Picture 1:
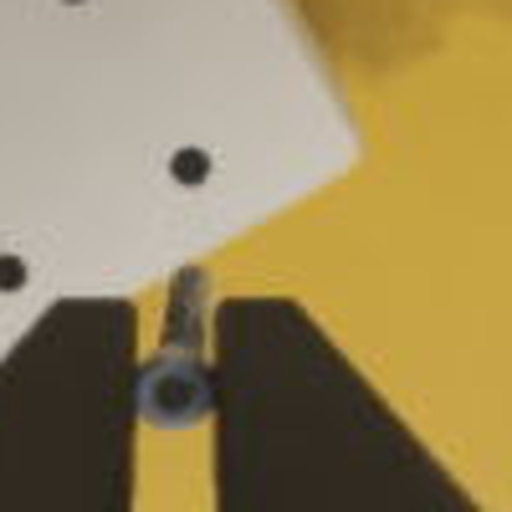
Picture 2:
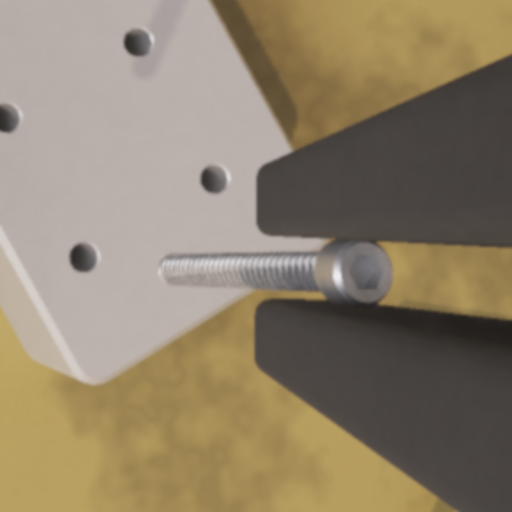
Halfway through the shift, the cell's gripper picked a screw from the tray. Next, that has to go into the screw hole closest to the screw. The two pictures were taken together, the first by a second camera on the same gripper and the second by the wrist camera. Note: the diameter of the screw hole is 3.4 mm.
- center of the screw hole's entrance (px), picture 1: (189, 166)
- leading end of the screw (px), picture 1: (192, 283)
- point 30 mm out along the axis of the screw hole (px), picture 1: (192, 286)
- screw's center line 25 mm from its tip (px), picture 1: (174, 389)
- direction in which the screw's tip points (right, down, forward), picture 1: [0.08, -0.14, 0.99]
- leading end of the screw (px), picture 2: (172, 269)
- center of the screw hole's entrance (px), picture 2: (84, 257)
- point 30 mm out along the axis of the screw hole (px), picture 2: (202, 271)
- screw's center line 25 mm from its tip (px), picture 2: (355, 272)
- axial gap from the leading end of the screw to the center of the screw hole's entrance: 26.2 mm
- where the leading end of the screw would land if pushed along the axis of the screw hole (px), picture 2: (74, 257)
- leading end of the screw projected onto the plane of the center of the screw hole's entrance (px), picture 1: (190, 179)
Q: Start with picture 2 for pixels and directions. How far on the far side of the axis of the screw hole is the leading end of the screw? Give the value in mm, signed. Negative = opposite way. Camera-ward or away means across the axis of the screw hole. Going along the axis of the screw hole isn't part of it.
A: -1.1
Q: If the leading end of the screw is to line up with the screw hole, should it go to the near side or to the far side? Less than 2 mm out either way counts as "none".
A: none
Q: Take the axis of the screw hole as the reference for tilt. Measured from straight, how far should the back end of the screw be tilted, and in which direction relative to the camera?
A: 5°, toward the camera
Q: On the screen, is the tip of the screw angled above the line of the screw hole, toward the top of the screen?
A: No
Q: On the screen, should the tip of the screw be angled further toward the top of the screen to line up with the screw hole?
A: Yes
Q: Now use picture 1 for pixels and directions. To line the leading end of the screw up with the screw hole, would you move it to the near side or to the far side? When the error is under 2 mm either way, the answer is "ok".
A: ok
